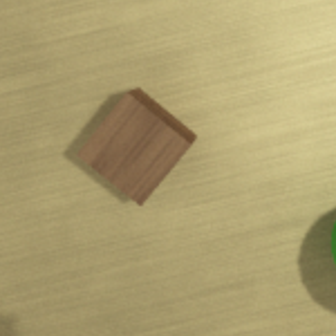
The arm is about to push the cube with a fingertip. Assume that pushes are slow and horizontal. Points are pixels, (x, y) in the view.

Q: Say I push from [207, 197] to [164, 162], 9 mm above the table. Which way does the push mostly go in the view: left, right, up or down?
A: left

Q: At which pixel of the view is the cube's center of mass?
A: [139, 145]

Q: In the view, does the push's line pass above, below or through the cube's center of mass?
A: Through it

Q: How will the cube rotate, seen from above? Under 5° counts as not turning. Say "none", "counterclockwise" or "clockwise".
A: none
